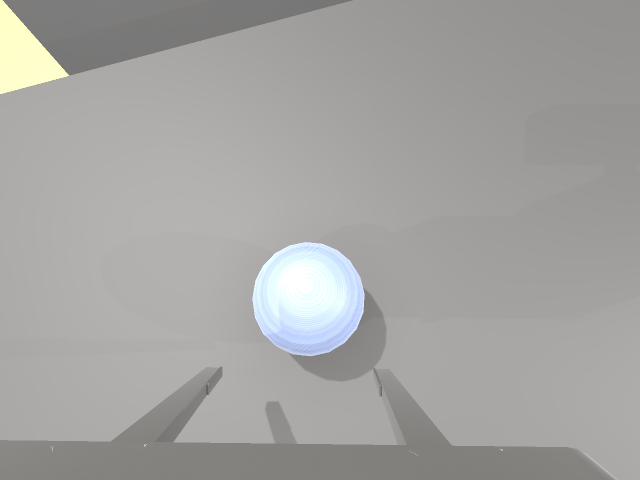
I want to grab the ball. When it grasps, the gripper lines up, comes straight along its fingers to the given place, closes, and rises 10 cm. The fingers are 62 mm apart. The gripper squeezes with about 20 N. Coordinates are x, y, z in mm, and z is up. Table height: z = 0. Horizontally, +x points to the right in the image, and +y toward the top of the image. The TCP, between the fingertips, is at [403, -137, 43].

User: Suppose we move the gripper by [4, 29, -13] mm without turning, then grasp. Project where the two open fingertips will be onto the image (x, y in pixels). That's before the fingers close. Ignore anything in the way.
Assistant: [244, 306] and [374, 307]

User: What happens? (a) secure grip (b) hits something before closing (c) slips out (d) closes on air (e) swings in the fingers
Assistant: a

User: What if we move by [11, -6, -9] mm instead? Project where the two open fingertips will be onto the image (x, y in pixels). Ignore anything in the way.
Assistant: [252, 386] and [396, 387]

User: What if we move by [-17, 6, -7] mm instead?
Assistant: [189, 356] and [331, 358]

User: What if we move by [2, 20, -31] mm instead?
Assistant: [246, 329] and [366, 330]
